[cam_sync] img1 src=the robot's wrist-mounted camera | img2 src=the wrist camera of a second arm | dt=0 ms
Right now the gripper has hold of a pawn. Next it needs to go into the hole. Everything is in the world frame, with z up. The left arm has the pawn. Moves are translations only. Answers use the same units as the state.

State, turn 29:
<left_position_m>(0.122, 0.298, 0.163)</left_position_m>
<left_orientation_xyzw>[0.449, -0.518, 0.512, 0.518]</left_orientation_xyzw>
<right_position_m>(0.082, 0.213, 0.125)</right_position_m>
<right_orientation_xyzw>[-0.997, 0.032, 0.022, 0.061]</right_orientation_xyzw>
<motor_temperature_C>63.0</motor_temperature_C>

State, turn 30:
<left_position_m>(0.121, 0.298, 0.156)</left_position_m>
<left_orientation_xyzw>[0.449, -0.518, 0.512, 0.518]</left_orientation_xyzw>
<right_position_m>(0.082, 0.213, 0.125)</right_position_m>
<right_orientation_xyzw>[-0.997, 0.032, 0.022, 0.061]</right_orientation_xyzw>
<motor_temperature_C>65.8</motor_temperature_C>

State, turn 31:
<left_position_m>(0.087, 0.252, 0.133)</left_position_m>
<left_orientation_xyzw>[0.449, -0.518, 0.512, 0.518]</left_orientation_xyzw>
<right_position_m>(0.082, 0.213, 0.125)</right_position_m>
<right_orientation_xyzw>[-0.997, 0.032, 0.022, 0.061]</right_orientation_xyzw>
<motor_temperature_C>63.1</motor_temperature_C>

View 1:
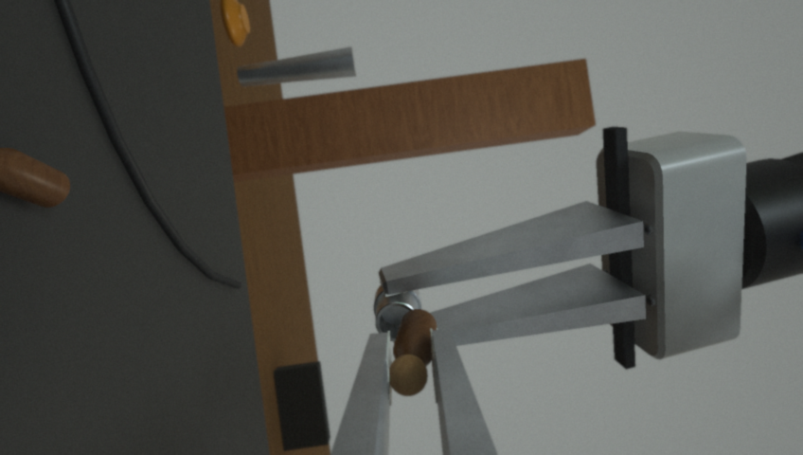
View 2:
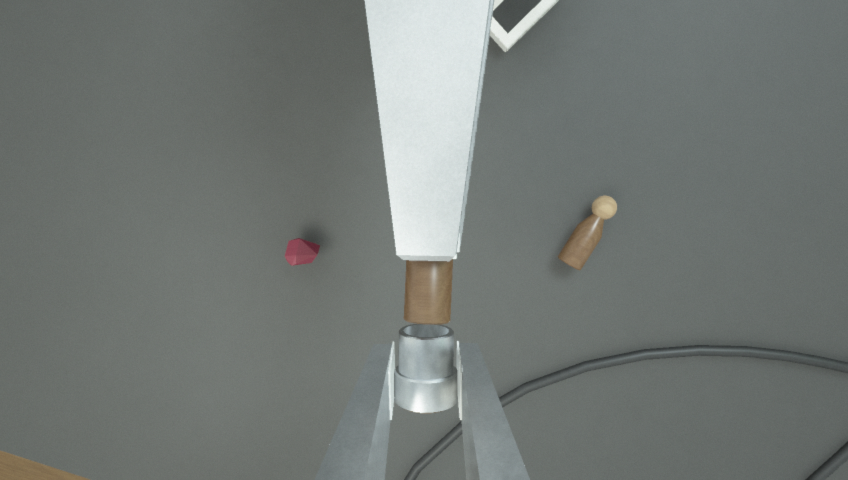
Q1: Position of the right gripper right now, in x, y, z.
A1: (0.082, 0.213, 0.125)
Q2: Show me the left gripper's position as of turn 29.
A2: (0.122, 0.298, 0.163)
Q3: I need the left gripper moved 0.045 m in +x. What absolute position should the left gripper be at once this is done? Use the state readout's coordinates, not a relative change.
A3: (0.132, 0.252, 0.133)
